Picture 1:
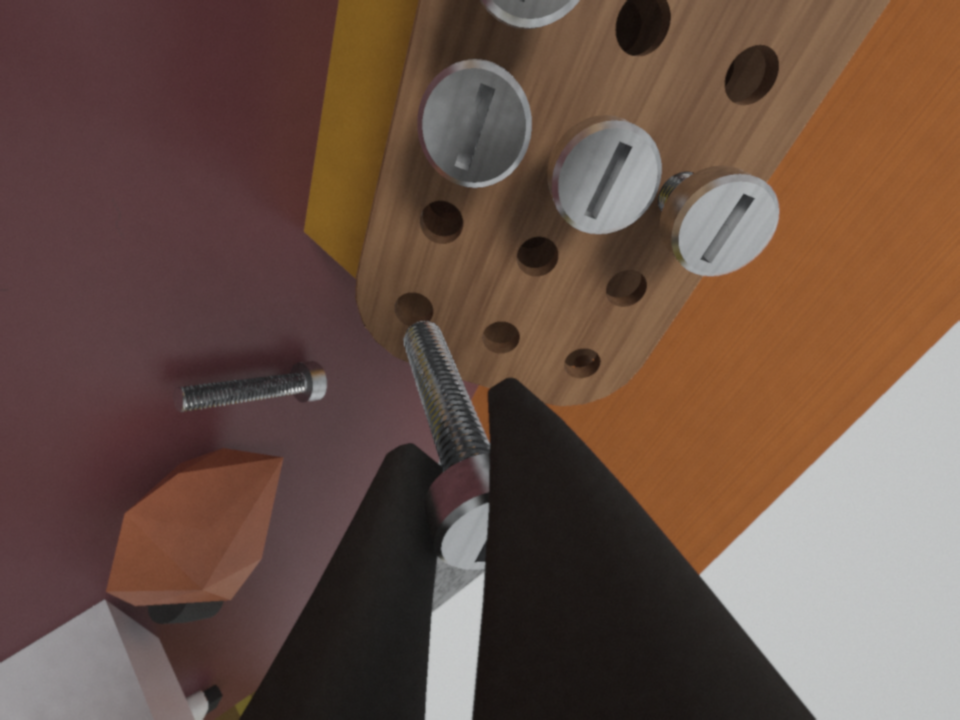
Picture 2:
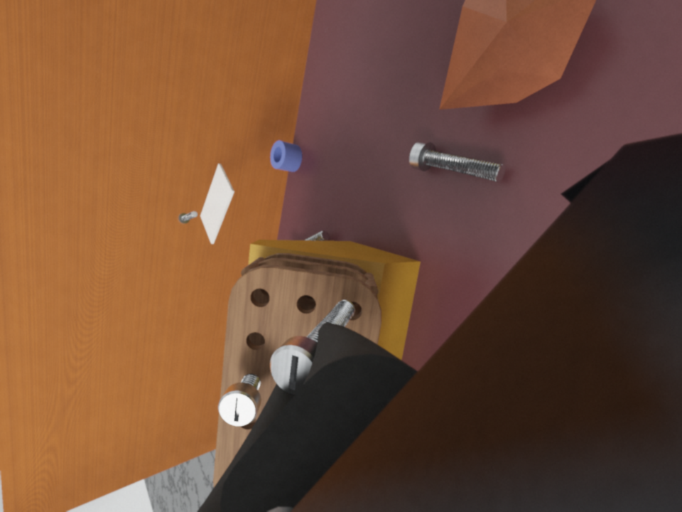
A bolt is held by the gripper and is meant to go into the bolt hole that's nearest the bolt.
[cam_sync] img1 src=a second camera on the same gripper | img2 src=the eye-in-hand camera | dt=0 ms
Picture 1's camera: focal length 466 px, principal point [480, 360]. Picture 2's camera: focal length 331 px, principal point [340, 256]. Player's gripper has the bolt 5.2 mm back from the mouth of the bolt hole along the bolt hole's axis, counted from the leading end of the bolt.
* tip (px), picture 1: [422, 336]
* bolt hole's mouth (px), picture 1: [413, 310]
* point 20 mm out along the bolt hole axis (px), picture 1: [399, 363]
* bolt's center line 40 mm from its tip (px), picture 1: [477, 485]
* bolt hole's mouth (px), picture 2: [352, 311]
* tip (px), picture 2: [345, 308]
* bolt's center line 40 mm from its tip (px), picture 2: [305, 357]
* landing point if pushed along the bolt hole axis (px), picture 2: [345, 304]
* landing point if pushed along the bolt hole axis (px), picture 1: [424, 324]
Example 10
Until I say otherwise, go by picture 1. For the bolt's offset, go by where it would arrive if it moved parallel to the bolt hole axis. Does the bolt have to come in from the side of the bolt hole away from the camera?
Yes
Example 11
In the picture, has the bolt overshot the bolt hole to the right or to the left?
It has overshot to the right.
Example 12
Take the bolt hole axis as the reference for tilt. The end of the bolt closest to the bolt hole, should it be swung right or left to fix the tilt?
It should be swung right.
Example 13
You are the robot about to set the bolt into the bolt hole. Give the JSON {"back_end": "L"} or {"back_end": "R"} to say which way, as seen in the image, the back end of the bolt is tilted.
{"back_end": "R"}
